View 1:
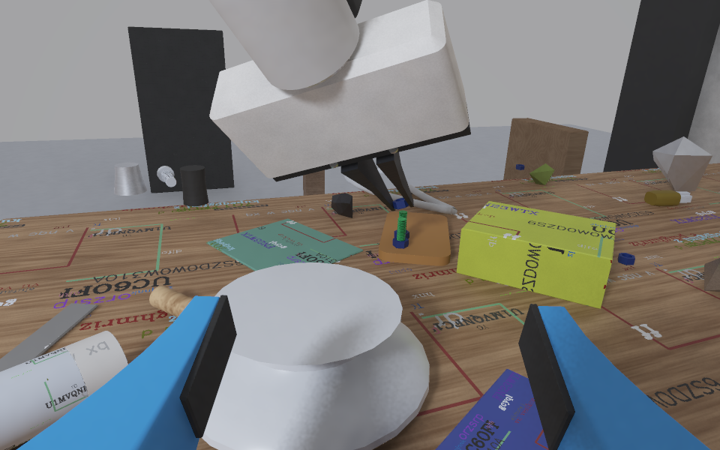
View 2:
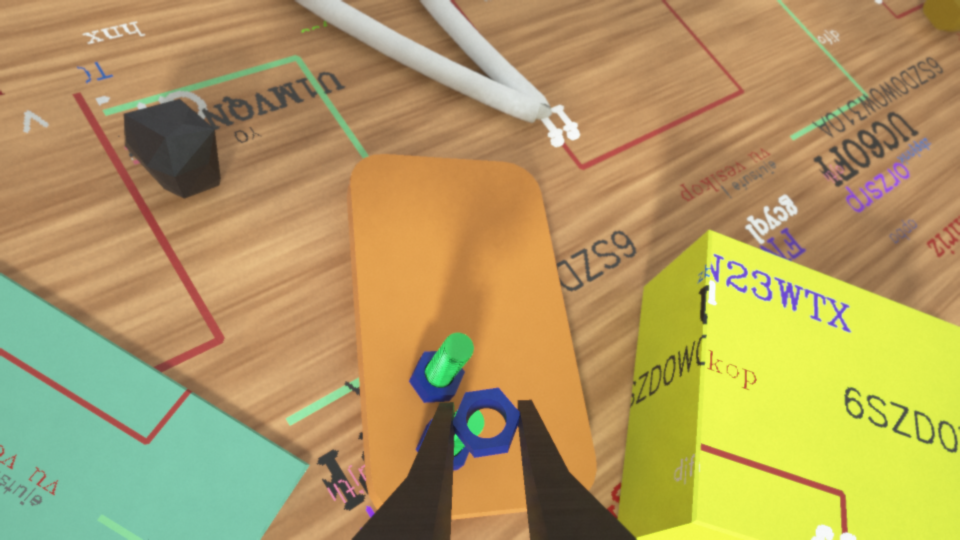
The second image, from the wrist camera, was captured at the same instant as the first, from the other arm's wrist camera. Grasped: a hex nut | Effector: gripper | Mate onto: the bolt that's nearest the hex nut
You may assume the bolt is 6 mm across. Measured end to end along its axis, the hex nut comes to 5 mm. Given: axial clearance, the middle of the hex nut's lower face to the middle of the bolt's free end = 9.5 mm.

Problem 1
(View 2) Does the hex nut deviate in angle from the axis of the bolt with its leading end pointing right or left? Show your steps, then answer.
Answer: Leading end at (486, 427)
10 mm back along its center line: (486, 408)
If it were straight, that would be at (506, 410)
The difference has a component of 19.2 px left
At about 6.16 px/mm, that's 19.2 / 6.16 = 3.1 mm
Its back end leans asin(3.1 / 10) = 18° that way, so its leading end points right
=> right
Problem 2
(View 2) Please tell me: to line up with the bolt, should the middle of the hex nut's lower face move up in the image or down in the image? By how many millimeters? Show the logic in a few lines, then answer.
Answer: Leading end at (486, 427), bolt at (469, 420)
Gap along the axis ≈ 9.5 mm
Pushed straight on, it lands at (470, 441)
Its miss has a component of 20.4 px down in the image
Scale that way ≈ 5.51 px/mm
Offset = 20.4 / 5.51 = 3.7 mm
=> up, 3.7 mm
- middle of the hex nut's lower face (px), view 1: (402, 206)
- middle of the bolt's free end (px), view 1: (402, 218)
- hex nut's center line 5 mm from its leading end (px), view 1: (400, 199)
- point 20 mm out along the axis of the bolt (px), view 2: (505, 386)
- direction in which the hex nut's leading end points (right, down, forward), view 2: [0.02, 0.48, 0.88]
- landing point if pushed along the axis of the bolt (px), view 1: (401, 220)
